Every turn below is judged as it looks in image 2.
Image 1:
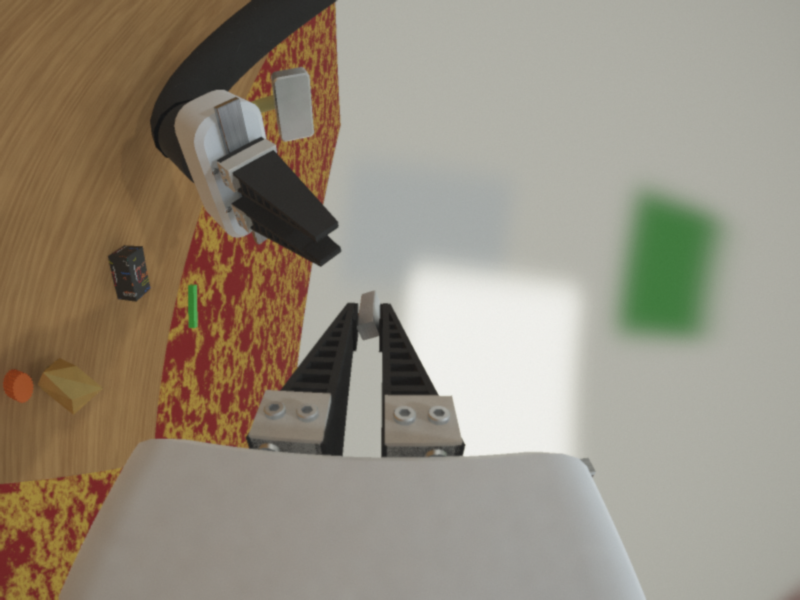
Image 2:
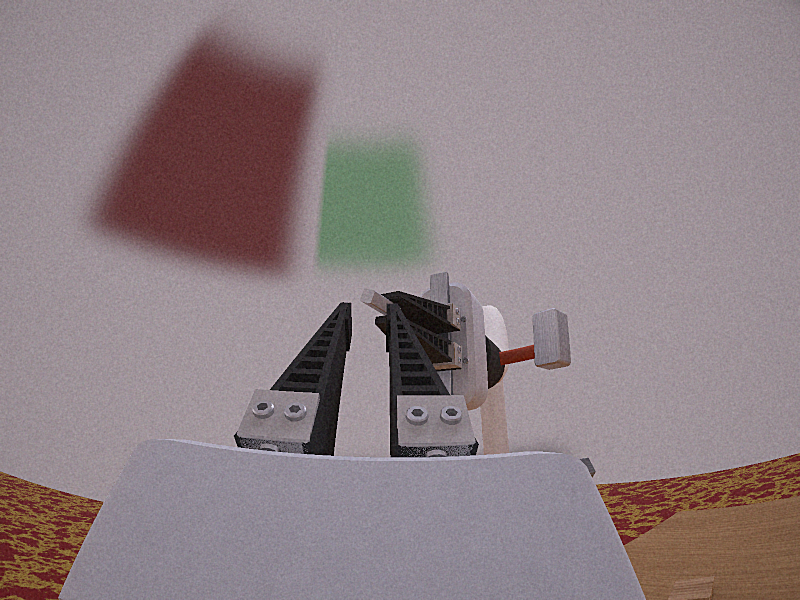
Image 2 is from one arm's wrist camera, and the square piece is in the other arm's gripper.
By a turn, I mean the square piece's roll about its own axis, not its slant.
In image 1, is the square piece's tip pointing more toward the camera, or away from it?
away
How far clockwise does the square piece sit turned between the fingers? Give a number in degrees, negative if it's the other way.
20
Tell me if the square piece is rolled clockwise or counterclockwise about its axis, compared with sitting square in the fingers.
clockwise
